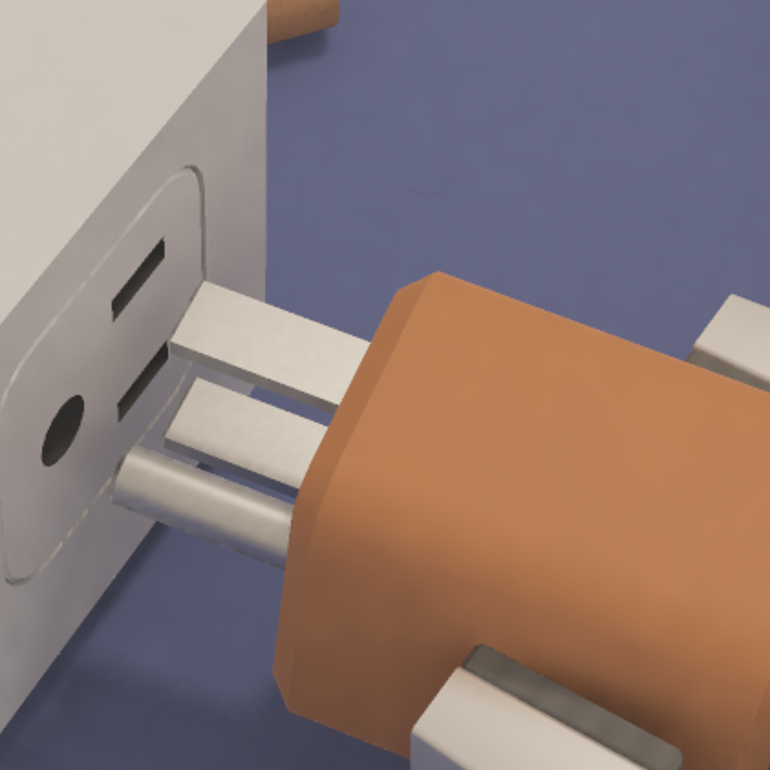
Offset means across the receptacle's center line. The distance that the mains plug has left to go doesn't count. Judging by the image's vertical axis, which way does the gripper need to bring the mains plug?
Up
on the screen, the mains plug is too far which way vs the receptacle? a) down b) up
a
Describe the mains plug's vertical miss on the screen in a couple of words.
Too far down
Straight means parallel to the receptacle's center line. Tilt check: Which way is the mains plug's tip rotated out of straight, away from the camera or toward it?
The tip is rotated 7° toward the camera.
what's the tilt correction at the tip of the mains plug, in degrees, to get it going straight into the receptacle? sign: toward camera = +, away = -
-7°
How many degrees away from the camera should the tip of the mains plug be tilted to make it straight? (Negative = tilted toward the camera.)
7°
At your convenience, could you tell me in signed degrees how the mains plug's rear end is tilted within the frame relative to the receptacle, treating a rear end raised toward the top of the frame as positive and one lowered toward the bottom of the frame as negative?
+4°
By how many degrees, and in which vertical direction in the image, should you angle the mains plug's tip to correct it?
4° up
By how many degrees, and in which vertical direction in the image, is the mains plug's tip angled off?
4° down
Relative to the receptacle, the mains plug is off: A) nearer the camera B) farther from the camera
B
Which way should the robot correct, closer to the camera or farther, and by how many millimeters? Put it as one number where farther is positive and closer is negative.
-2 mm
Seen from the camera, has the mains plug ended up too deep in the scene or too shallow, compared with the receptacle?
Too deep
